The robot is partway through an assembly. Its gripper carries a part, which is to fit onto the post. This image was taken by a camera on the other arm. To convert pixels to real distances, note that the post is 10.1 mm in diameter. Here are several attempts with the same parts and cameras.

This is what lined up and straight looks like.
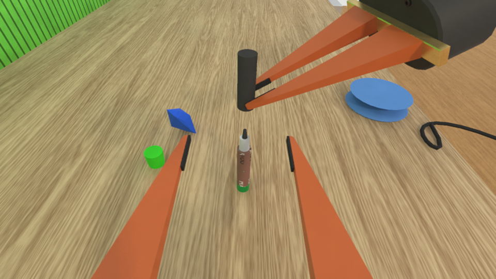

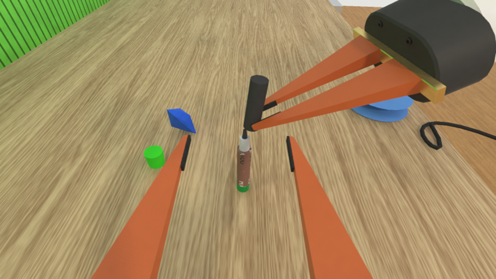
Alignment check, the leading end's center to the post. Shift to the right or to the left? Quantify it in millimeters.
Left, 5.6 mm

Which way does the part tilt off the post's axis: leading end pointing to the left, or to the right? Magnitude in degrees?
Left, 5°

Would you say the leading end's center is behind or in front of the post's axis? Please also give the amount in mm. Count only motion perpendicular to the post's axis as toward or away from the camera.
In front, 2.3 mm
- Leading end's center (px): [251, 126]
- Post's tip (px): [244, 129]
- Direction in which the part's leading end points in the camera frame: [-0.12, 0.74, 0.66]

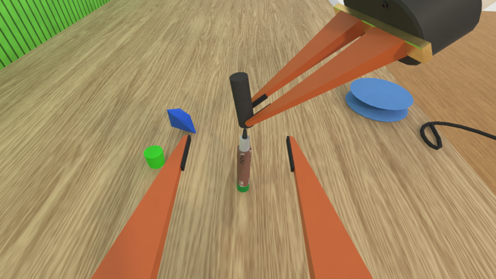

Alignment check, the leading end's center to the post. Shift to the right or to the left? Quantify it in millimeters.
Left, 1.5 mm

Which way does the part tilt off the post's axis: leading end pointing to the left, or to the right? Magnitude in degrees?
Right, 10°
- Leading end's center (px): [246, 123]
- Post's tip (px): [244, 129]
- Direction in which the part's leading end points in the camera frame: [0.14, 0.73, 0.66]

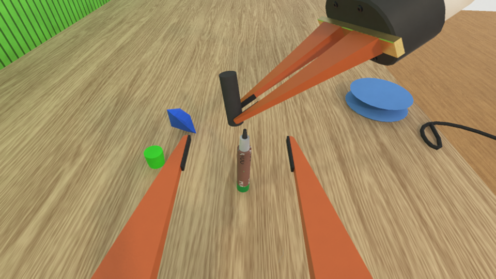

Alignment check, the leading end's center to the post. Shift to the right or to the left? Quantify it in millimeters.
Right, 8.3 mm

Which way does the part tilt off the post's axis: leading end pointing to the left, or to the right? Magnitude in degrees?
Right, 9°

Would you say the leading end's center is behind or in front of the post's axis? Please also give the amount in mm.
Behind, 5.9 mm
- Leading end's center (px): [235, 122]
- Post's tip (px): [244, 129]
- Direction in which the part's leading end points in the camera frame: [0.12, 0.81, 0.57]
